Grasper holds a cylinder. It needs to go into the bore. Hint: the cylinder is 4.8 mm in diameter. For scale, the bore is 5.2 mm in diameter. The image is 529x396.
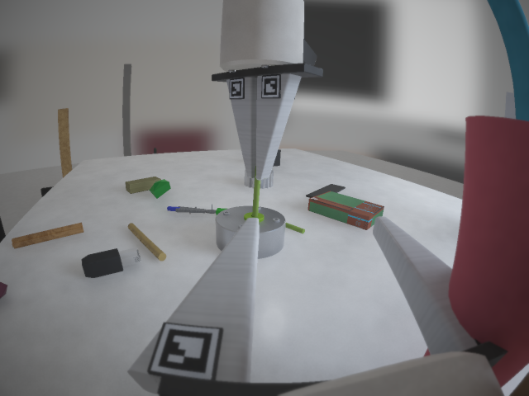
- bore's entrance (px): [254, 215]
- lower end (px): [255, 215]
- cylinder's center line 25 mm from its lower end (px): [256, 186]
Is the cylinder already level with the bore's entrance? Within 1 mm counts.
yes
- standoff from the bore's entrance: 0.3 mm
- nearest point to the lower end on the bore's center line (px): [254, 215]
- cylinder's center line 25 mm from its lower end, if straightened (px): [256, 187]
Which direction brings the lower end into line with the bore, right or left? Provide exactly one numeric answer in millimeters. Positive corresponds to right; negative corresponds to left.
-0.8
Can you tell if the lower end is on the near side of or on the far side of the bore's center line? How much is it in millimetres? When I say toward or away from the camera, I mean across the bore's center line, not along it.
Can't tell exactly from this view: somewhere between 7.0 mm to the near side and 3.0 mm to the far side. A closer look or another angle would help.
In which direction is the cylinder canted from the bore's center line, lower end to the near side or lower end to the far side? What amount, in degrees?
near side, 2°
